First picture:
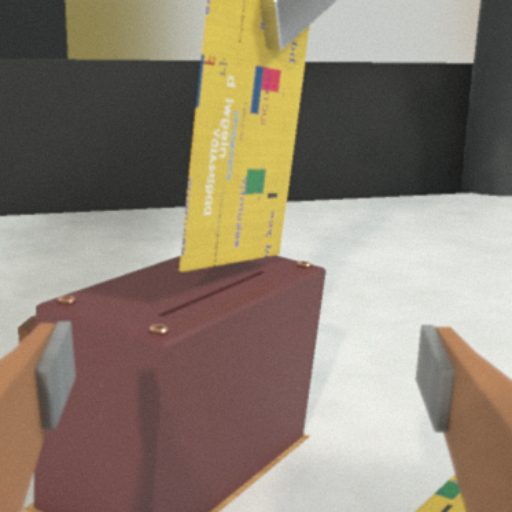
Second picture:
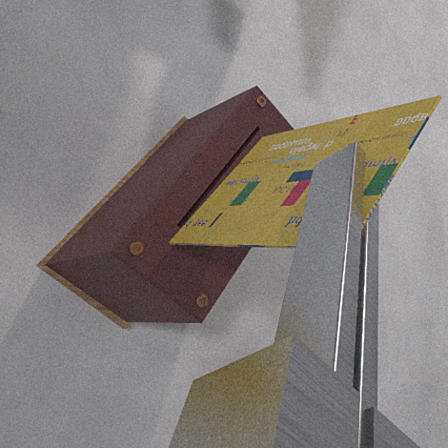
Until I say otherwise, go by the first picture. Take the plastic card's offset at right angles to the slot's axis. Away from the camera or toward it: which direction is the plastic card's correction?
Toward the camera.
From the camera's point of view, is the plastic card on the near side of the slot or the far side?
The far side.
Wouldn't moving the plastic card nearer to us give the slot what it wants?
Yes
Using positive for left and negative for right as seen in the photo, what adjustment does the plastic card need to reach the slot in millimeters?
+4.1 mm
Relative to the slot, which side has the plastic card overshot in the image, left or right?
Right
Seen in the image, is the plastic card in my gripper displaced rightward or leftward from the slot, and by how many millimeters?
Rightward, 4.1 mm
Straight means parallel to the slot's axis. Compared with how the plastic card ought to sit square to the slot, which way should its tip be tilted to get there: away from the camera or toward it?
Away from the camera
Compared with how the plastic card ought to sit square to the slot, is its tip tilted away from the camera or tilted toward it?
Toward it
